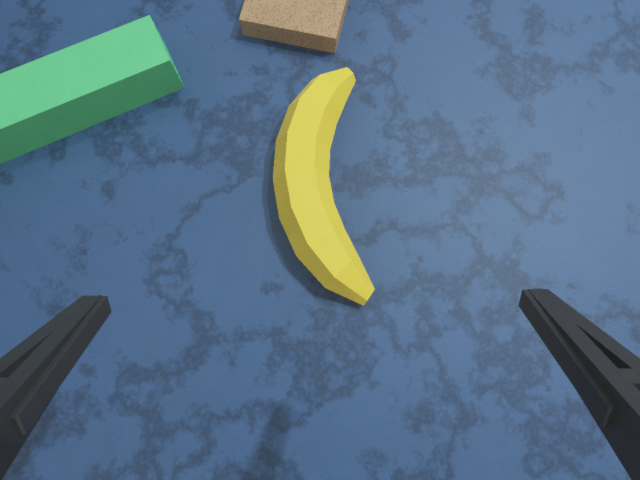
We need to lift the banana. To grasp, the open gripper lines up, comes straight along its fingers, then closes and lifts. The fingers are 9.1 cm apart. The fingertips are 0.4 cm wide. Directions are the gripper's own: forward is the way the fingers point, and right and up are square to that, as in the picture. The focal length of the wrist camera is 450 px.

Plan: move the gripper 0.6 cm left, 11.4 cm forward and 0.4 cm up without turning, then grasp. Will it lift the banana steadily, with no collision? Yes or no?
No

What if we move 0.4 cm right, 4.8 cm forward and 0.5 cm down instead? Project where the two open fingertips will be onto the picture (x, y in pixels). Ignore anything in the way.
(188, 230) and (471, 225)

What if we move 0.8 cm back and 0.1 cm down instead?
(96, 329) and (533, 323)

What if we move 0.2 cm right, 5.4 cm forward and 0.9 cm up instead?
(181, 183) and (465, 179)
